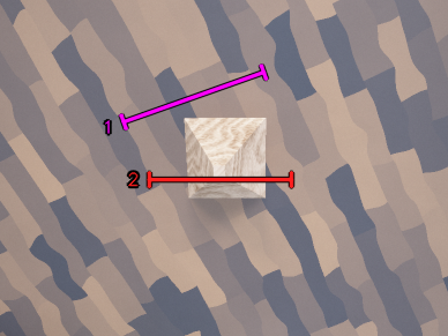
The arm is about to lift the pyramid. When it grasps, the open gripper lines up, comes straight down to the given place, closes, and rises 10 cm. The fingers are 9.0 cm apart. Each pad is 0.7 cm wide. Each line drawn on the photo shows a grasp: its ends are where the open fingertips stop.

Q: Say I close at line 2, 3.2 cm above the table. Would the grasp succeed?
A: Yes
